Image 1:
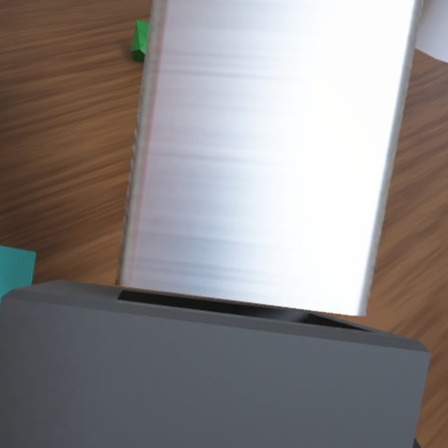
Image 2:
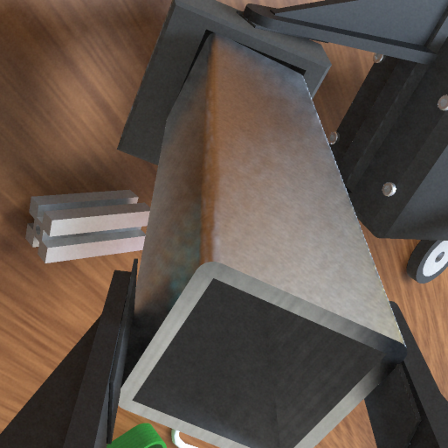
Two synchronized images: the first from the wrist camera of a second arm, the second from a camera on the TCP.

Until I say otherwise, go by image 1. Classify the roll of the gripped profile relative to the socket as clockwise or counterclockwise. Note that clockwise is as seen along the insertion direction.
Clockwise
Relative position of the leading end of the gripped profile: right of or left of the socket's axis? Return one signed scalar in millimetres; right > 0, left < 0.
0.0
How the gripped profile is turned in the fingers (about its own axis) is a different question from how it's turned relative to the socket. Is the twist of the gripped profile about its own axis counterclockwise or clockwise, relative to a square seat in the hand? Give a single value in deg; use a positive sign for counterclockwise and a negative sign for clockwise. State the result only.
-21
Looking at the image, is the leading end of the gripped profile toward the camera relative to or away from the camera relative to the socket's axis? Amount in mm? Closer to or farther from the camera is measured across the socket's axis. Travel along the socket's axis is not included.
Toward, 0.1 mm
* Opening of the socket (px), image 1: [226, 307]
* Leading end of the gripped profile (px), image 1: [228, 295]
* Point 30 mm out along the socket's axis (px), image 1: [259, 89]
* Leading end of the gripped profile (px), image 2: [232, 101]
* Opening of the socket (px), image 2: [232, 99]
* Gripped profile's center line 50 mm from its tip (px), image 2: [237, 179]
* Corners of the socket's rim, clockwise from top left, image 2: [206, 29], [306, 70], [256, 163], [164, 126]
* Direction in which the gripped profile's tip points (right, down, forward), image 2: [0.13, -0.57, 0.81]
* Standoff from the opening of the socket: 1.7 mm
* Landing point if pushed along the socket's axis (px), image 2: [232, 99]
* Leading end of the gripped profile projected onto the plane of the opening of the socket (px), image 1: [226, 307]
